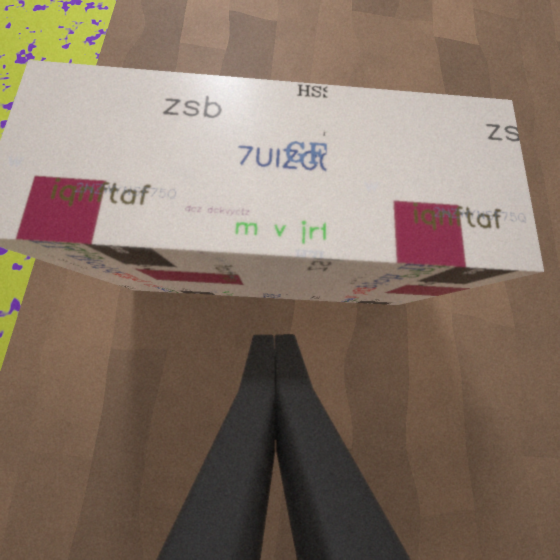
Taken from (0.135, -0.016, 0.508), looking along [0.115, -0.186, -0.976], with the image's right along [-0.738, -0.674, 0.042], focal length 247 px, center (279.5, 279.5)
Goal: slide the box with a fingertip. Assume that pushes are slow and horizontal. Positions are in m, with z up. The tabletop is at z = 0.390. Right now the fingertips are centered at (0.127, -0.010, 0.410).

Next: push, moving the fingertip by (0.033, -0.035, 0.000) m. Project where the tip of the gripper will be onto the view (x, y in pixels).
(272, 243)

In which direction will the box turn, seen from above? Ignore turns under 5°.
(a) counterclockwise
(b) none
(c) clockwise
b

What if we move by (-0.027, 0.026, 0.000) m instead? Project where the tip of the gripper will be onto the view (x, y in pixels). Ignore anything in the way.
(280, 475)

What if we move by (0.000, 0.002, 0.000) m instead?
(270, 366)

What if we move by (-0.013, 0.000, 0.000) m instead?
(299, 386)

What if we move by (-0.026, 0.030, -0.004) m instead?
(270, 475)

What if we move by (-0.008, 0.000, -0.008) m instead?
(288, 373)
